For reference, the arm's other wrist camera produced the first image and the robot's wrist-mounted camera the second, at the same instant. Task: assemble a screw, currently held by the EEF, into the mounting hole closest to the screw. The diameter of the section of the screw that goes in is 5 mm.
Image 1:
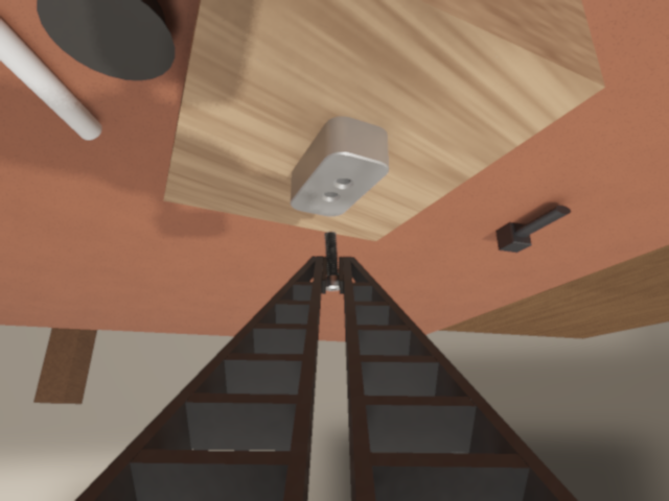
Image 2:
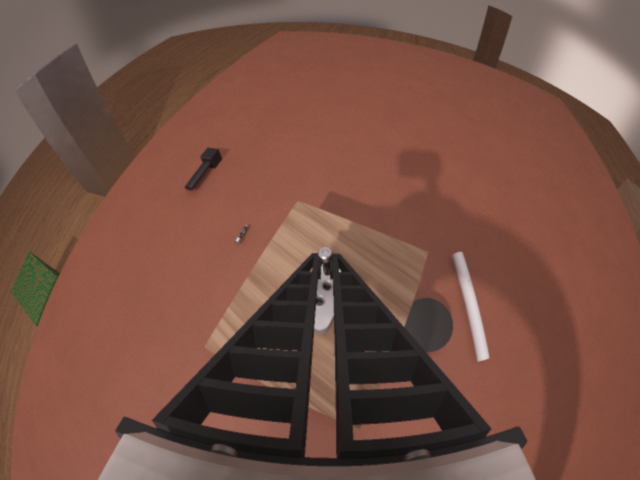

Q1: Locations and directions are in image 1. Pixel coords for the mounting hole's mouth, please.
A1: [330, 196]
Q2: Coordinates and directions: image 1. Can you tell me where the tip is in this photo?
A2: [330, 232]
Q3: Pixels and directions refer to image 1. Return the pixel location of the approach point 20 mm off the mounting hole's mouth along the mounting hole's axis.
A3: [330, 243]
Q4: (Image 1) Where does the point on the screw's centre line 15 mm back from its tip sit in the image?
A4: [332, 270]
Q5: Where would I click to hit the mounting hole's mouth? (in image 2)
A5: [327, 285]
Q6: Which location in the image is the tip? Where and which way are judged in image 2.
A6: [327, 272]
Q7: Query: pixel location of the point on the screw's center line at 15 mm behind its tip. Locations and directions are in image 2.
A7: [326, 259]
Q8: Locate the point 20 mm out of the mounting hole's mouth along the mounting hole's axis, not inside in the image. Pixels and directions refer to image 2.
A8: [327, 273]
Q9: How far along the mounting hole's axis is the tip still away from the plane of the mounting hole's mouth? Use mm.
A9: 14.4 mm
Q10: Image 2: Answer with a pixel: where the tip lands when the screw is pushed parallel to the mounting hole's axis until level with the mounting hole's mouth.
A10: [327, 281]
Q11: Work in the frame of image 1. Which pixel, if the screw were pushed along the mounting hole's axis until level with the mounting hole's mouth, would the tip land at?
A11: [330, 200]
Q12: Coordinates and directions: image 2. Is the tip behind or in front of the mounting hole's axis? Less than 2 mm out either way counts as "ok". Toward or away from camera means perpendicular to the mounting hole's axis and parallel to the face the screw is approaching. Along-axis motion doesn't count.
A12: Behind
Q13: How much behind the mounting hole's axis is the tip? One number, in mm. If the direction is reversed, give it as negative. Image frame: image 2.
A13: 2.9
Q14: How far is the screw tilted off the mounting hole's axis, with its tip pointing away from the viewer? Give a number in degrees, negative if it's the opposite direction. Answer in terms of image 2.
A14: -6
